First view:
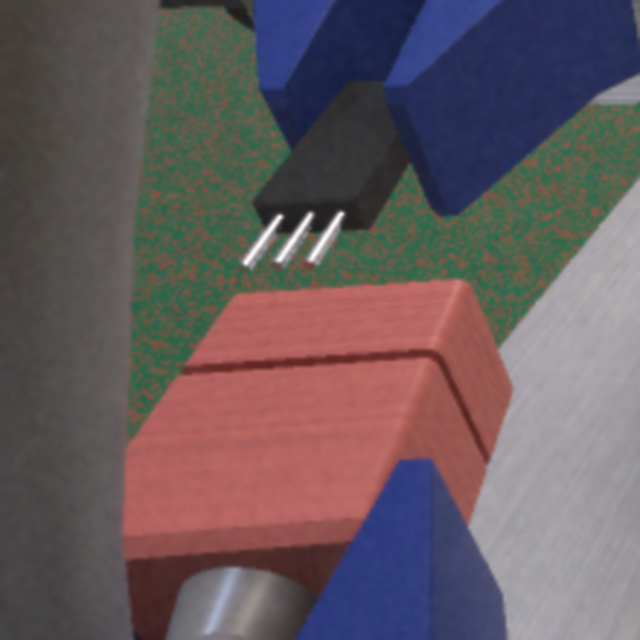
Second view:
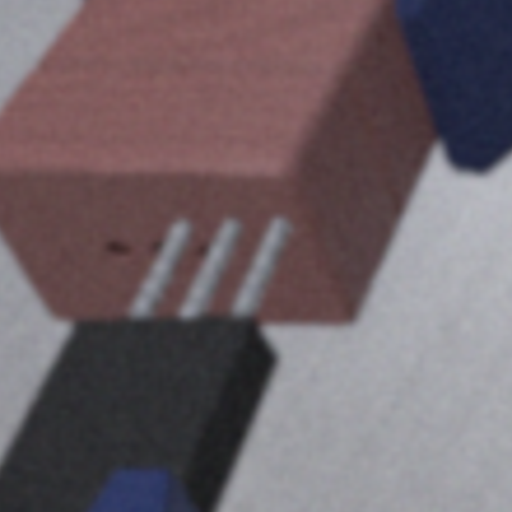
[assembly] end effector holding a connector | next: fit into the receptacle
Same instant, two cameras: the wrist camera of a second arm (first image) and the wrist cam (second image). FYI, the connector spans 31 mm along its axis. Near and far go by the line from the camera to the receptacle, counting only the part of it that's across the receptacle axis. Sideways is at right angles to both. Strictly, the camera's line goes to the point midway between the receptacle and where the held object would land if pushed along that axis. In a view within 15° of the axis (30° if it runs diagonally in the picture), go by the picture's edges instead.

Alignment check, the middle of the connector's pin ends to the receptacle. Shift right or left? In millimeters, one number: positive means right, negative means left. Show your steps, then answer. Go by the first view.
Tip at [276, 266], receptacle at [381, 344]
Gap along the axis ≈ 3.7 mm
Pushed straight in, it lands at [256, 296]
Its miss has a component of 133.8 px left
Scale that way ≈ 14.01 px/mm
Offset = 133.8 / 14.01 = 9.6 mm
Final answer: 9.6

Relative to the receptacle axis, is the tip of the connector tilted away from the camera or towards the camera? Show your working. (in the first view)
Tip at [276, 266]
20 mm back along its center line: [361, 145]
If it were straight, that would be at [364, 136]
The difference has a component of 9.1 px away from the camera
At about 8.02 px/mm, that's 9.1 / 8.02 = 1.1 mm
Its back end leans asin(1.1 / 20) = 3° that way, so its tip points towards the camera
Final answer: Towards
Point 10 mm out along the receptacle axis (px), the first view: [419, 268]
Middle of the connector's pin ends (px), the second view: [233, 226]
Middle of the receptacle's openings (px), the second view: [163, 251]
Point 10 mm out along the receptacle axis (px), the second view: [80, 390]
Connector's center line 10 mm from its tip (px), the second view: [160, 381]
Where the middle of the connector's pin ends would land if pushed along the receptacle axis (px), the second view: [260, 177]
